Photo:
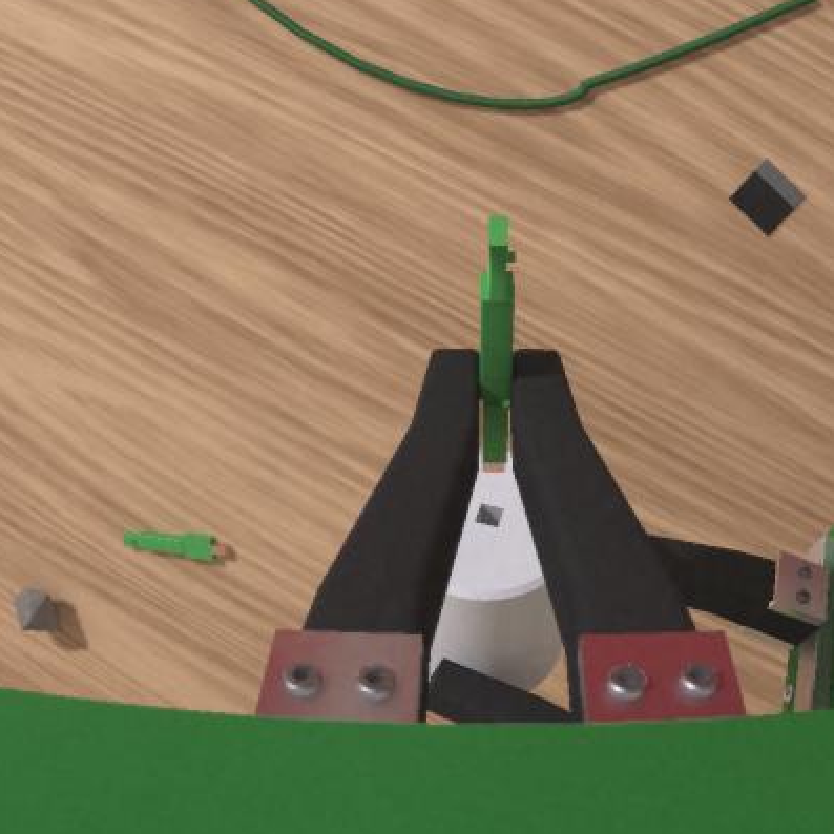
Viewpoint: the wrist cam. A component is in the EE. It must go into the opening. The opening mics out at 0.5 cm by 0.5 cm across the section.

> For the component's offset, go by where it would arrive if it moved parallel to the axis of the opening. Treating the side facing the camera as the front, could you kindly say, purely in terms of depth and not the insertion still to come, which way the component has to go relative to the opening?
Toward the front
